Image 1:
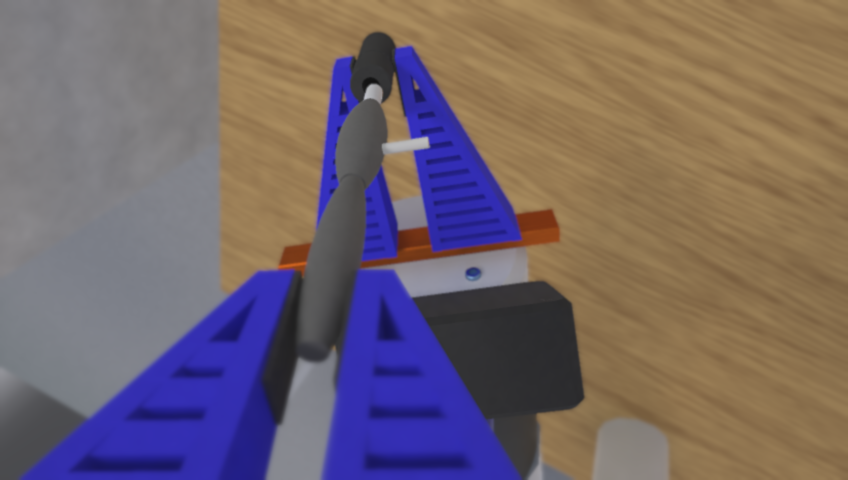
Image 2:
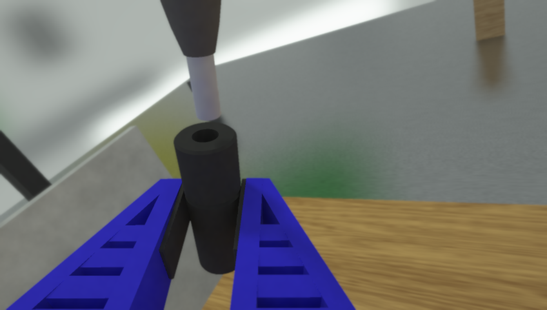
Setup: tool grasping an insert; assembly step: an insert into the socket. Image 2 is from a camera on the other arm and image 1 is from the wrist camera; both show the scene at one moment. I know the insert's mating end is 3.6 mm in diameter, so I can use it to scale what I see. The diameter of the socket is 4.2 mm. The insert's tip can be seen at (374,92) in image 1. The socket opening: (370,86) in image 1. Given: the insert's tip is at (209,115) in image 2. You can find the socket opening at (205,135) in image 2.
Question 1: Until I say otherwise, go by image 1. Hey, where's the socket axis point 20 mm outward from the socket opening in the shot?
(363,122)
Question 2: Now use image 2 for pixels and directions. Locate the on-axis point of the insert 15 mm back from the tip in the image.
(192,4)
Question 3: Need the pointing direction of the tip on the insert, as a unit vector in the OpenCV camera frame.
[0.02, 0.83, 0.56]
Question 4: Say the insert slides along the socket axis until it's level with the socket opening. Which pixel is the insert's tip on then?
(211,136)
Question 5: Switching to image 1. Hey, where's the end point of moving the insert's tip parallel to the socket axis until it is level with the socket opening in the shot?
(375,86)
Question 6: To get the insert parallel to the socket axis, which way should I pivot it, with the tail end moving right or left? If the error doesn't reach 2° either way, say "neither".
neither
